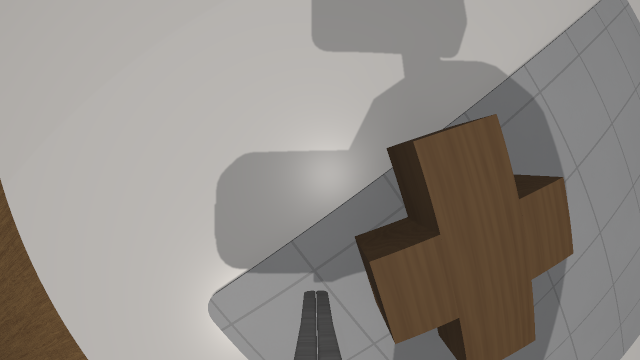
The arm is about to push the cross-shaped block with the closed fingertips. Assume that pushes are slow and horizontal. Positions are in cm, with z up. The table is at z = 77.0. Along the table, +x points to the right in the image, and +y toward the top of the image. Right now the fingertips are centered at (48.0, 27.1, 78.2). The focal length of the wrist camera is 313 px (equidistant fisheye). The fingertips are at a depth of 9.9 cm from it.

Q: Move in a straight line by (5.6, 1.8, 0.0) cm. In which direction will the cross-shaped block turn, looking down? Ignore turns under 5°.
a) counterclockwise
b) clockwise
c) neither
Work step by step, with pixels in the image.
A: The push goes from (316, 298) to (475, 242).
In the image, it goes mostly right.
The center of mass is at (468, 247). Projected to the push's height, it's at (464, 245).
The push's line passes through the center of mass.
Pushing right, through the center of mass, slides it with almost no turn.
Answer: c
